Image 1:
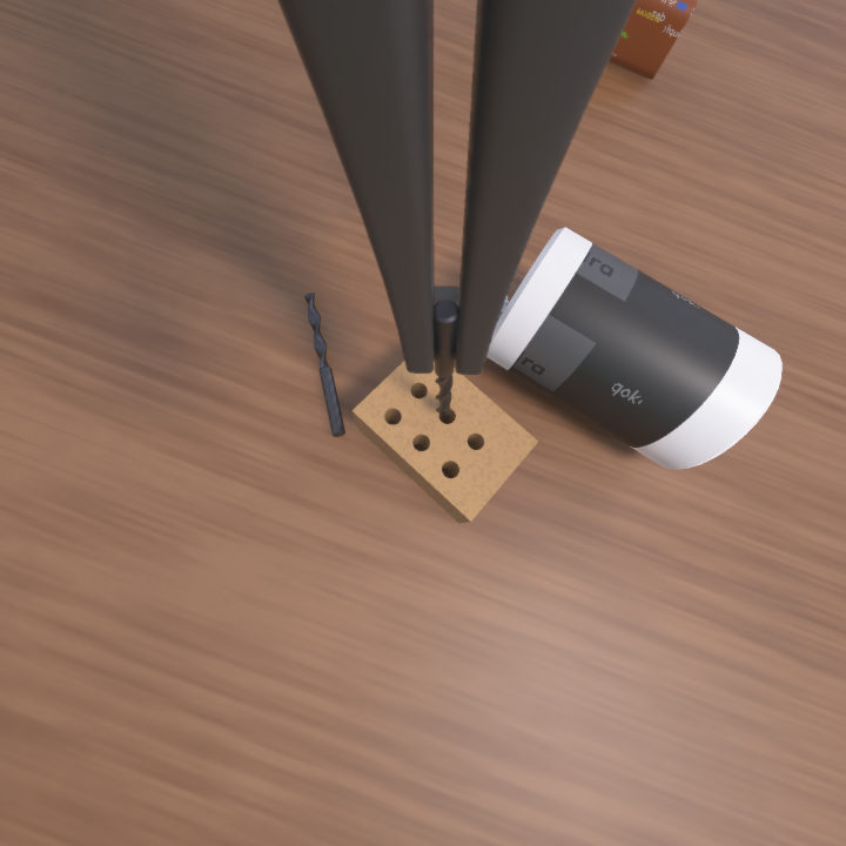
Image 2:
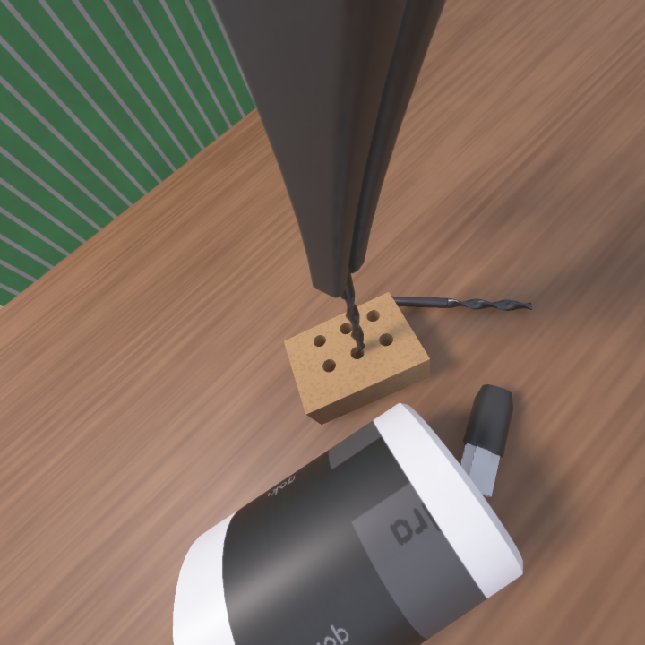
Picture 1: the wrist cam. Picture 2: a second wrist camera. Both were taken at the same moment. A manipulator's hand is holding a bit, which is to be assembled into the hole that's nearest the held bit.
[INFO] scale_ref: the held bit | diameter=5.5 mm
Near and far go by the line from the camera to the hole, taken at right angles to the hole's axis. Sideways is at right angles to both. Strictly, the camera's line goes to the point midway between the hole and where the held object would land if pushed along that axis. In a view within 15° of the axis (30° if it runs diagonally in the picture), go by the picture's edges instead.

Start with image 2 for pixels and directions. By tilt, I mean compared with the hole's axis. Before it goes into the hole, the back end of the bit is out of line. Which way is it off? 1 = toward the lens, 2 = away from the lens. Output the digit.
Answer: 2

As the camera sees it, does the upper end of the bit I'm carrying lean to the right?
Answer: Yes

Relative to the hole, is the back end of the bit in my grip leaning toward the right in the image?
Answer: Yes

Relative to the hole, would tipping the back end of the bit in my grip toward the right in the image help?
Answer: No

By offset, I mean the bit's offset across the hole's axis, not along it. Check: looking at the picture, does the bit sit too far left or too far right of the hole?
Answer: Too far right

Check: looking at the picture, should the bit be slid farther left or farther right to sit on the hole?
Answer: Farther left
